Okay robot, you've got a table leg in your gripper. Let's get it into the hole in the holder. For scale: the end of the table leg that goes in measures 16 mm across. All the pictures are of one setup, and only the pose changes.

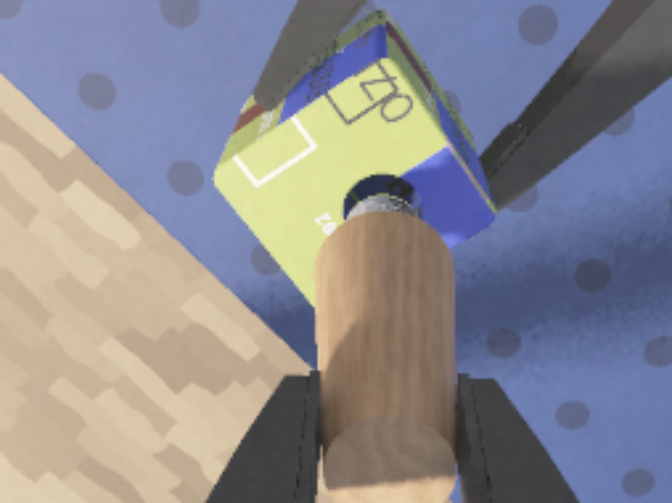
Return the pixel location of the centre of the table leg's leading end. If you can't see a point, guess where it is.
[382, 229]

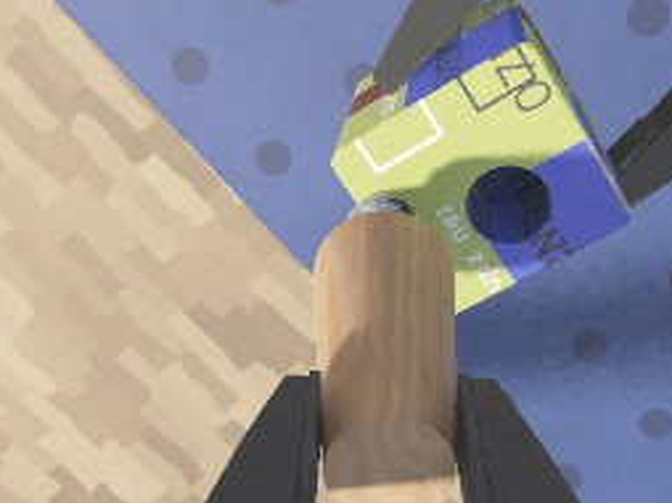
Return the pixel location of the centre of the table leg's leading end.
[382, 229]

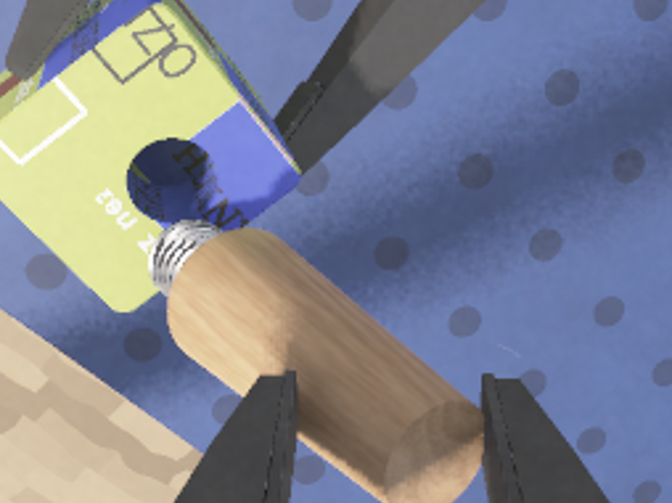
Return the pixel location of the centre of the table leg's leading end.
[185, 256]

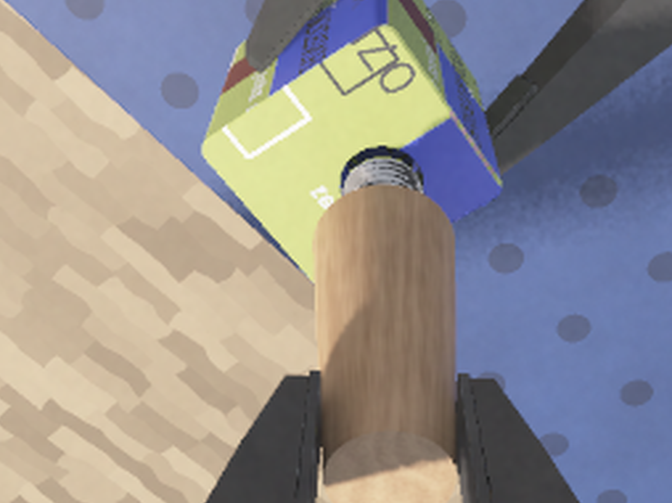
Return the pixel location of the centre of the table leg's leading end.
[382, 191]

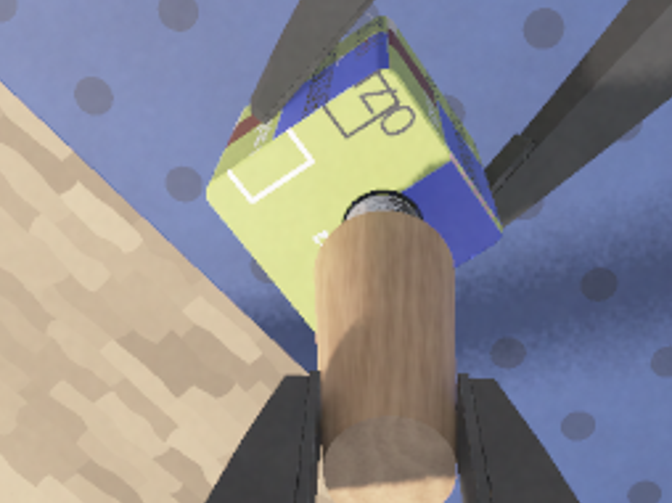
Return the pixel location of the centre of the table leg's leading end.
[382, 229]

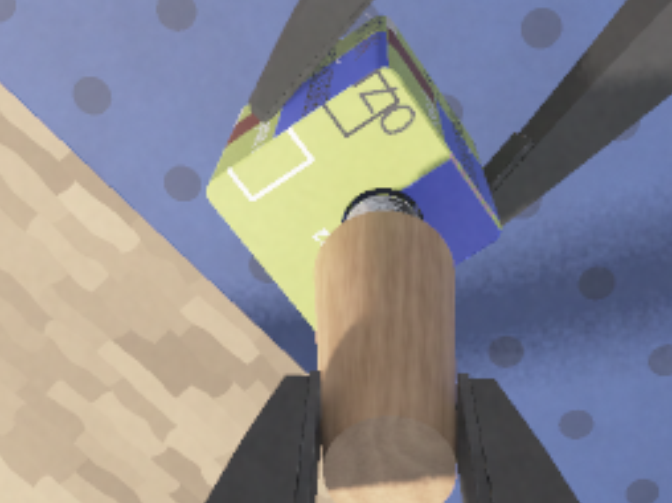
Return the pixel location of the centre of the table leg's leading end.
[382, 229]

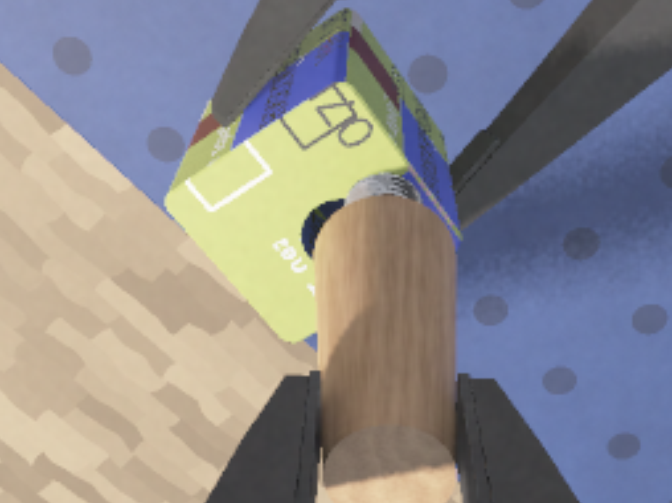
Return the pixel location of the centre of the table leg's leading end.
[383, 207]

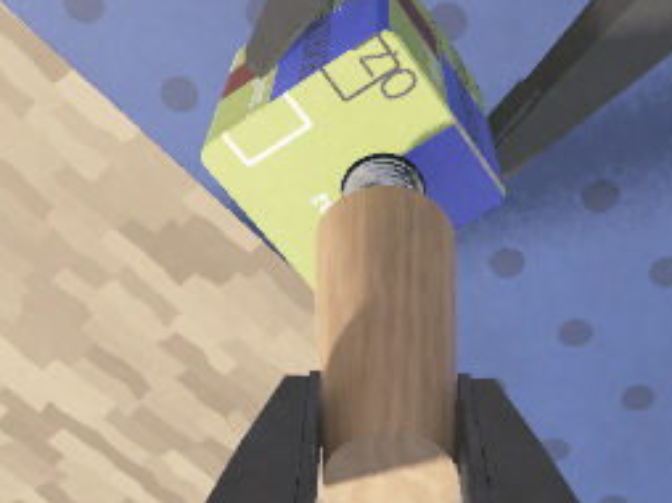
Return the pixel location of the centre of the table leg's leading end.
[383, 192]
